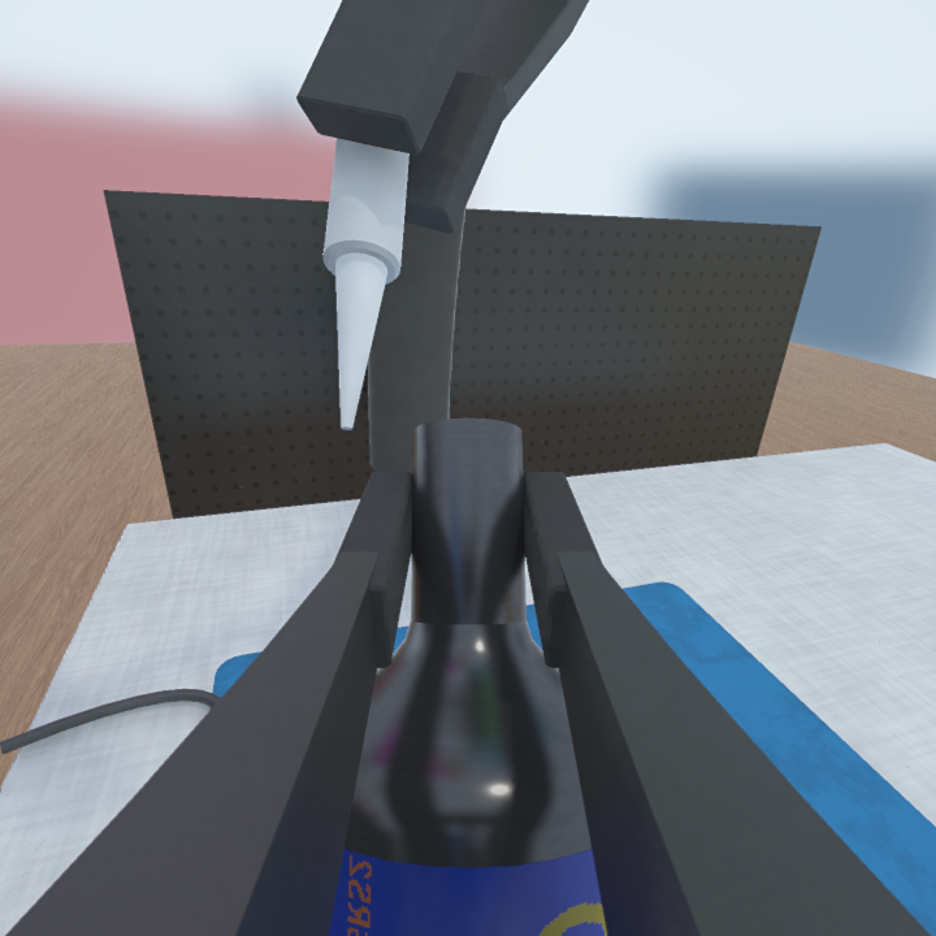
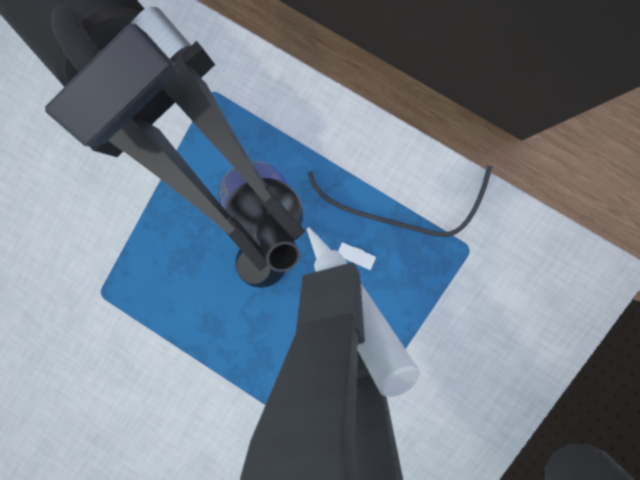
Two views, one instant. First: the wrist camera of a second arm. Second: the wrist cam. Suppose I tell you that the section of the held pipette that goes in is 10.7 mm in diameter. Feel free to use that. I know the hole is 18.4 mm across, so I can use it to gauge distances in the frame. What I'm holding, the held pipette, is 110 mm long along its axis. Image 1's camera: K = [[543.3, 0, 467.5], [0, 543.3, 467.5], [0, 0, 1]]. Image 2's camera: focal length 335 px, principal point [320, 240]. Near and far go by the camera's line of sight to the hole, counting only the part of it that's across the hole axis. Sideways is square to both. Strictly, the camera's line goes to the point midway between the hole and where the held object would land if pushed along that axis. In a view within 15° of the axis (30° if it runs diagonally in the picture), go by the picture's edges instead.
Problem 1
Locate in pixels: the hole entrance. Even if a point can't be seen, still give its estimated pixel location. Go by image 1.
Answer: [467, 433]
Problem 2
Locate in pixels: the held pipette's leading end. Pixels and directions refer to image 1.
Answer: [346, 428]
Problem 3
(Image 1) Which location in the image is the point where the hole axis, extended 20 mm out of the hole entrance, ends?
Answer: [467, 338]
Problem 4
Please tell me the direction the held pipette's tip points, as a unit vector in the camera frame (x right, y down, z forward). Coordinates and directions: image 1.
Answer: [-0.04, 0.97, -0.23]
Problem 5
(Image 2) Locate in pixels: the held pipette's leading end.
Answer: [308, 229]
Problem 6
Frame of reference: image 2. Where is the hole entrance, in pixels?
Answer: [283, 257]
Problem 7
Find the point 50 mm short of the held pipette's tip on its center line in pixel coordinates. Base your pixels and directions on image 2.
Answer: [338, 279]
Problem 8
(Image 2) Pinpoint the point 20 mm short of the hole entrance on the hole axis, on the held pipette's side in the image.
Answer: [291, 274]
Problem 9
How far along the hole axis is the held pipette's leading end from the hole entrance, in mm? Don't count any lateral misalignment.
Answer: 0 mm
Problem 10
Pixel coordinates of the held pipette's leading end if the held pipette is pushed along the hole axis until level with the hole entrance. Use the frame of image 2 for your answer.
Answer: [308, 229]
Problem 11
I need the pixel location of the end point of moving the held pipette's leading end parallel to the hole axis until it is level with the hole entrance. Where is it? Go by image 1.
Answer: [346, 429]
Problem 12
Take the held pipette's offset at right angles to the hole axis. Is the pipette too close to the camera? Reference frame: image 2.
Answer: Yes.
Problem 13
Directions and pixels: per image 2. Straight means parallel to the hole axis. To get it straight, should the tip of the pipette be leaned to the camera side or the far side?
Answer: Lean it 3° to the far side.
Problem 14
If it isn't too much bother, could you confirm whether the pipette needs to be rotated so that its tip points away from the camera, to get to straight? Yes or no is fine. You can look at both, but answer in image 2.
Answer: Yes
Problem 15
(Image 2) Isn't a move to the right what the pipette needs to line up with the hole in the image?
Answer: No
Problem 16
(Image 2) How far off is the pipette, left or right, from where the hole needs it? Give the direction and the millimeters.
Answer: 22 mm right
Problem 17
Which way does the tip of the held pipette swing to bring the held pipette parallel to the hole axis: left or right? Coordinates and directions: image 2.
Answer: Left
